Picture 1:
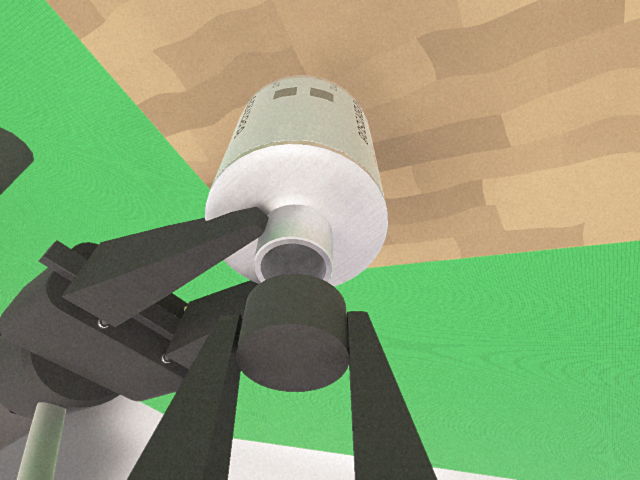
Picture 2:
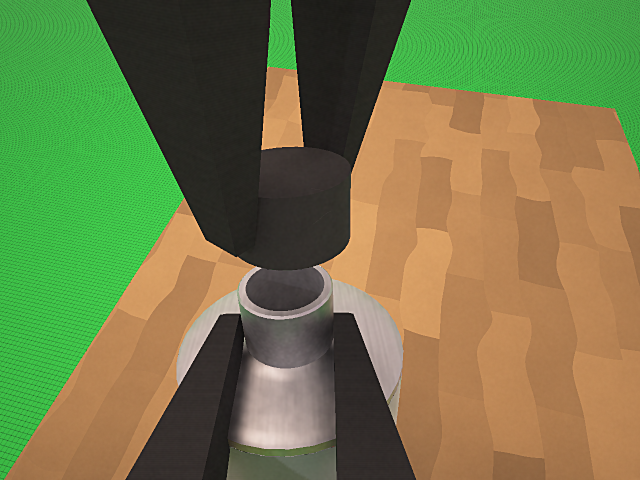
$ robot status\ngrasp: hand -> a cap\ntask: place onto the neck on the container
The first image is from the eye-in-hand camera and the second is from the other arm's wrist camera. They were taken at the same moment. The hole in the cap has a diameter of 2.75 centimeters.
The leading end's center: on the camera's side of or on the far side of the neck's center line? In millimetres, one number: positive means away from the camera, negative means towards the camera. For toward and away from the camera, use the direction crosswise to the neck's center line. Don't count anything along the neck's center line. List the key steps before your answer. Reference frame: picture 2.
Picture 2: leading end at [290, 235], neck at [285, 284]
Picture 1: leading end at [296, 309], neck at [293, 269]
Let g be the gap along the axis, d the offset away from picture 2's camera, and s the offset to the right in picture 2
s ≈ 2.7 mm
In picture 2 it looks 12.2 mm out along the axis: 0.79 g + 0.62 d - 0.01 s = 12.2
In picture 1 it looks 12.2 mm out along the axis: 0.68 g - 0.58 d + 0.45 s = 12.2
Solving: g = 15.8 mm, d = -0.4 mm
Answer: -0.4
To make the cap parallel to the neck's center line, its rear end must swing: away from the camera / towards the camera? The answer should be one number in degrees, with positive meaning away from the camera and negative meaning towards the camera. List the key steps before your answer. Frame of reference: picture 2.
Leading end at [290, 235]
10 mm back along its center line: [288, 201]
If it were straight, that would be at [288, 201]
The difference has a component of 0.0 px away from the camera
At about 1.84 px/mm, that's 0.0 / 1.84 = 0.0 mm
Its rear end leans asin(0.0 / 10) = 0° that way
Answer: 0
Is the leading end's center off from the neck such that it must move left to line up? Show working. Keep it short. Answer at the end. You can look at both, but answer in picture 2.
Leading end at [290, 235], neck at [285, 284]
Gap along the axis ≈ 15.9 mm
Pushed straight on, it lands at [294, 284]
Its miss has a component of 9.7 px right
Scale that way ≈ 3.61 px/mm
Offset = 9.7 / 3.61 = 2.7 mm
Answer: yes
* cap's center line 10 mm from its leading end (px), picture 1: [294, 336]
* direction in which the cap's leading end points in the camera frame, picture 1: [0.01, -0.62, 0.78]
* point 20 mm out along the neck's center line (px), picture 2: [279, 222]
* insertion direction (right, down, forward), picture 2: [0.03, 0.85, 0.53]
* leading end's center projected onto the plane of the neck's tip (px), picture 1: [298, 273]
